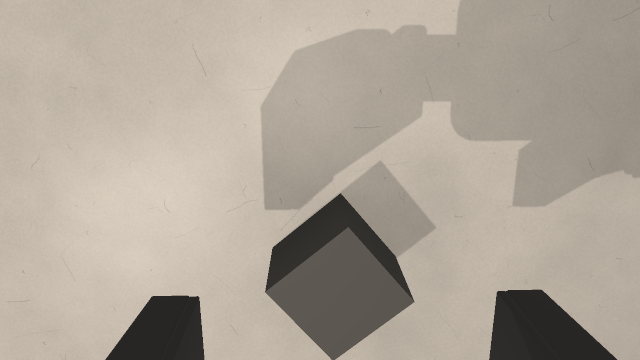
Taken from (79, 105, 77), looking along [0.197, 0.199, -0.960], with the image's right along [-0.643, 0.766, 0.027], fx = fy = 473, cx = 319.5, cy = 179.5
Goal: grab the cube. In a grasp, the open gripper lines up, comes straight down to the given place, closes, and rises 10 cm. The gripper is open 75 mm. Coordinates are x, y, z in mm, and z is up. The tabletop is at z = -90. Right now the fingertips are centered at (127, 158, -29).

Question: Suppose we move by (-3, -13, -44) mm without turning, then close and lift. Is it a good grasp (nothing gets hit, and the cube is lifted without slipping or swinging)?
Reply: No
